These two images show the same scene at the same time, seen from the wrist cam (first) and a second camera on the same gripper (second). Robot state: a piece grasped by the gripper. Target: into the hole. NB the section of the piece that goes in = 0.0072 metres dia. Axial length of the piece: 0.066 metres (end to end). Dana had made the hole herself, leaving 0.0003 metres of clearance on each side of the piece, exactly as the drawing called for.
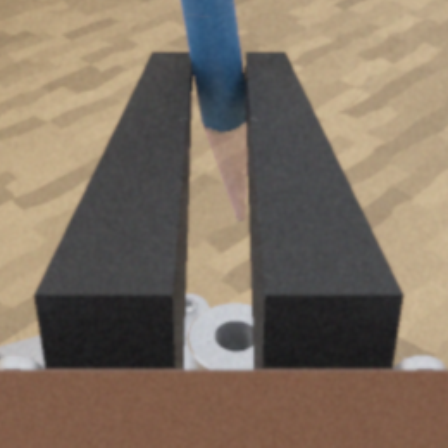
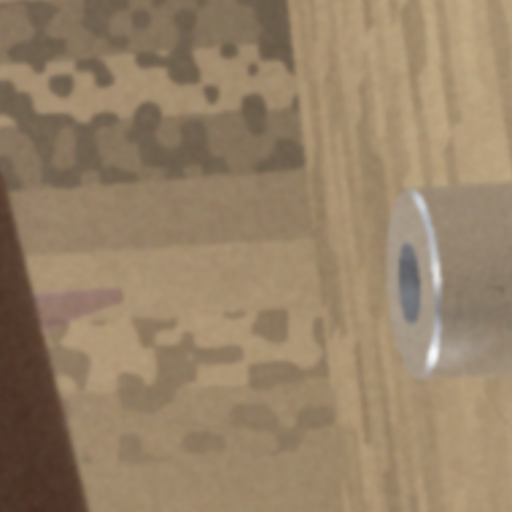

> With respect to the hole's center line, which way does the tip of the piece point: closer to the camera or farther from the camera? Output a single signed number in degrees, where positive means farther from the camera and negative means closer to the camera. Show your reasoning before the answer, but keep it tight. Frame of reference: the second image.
If it were straight, the piece would be seen about 87° from end-on
It's seen about 86° from end-on
Its rear end leans 87 - 86 = 1° closer to the camera, so its tip points farther from the camera
=> 1
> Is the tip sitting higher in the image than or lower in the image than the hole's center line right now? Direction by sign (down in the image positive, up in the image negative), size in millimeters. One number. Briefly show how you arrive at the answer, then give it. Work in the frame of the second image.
Tip at [121, 294], hole at [409, 284]
Gap along the axis ≈ 25.6 mm
Pushed straight in, it lands at [409, 277]
Its miss has a component of 6.4 px up in the image
Scale that way ≈ 11.03 px/mm
Offset = 6.4 / 11.03 = 0.6 mm
=> -0.6
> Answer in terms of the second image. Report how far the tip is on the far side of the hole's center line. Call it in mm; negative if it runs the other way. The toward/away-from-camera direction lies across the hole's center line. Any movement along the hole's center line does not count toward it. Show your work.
The second image: tip at [121, 294], hole at [409, 284]
The first image: tip at [241, 218], hole at [235, 335]
Let g be the gap along the axis, d the offset away from the second image's camera, and s the offset downward in the second image
s ≈ -0.6 mm
In the second image it looks 24.8 mm out along the axis: 0.97 g + 0.23 d = 24.8
In the first image it looks 0.7 mm across the axis (right is positive): -0.55 d - 0.84 s = 0.7
Solving: g = 25.7 mm, d = -0.4 mm
=> -0.4
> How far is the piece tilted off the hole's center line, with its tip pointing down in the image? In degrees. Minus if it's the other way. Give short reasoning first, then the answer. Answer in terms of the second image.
Tip at [121, 294]
10 mm back along its center line: [15, 317]
If it were straight, that would be at [13, 300]
The difference has a component of 17.2 px down in the image
At about 10.56 px/mm, that's 17.2 / 10.56 = 1.6 mm
Its rear end leans asin(1.6 / 10) = 9° that way, so its tip points up in the image
=> -9
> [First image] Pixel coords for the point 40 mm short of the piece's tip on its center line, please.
[209, 10]
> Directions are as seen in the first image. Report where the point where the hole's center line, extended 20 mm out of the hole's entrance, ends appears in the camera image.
[236, 245]
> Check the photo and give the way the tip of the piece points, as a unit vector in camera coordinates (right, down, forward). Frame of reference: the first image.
[0.13, 0.85, 0.51]
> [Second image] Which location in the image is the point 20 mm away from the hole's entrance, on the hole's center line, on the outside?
[182, 297]
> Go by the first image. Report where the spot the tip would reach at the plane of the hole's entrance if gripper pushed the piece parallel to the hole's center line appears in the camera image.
[239, 336]
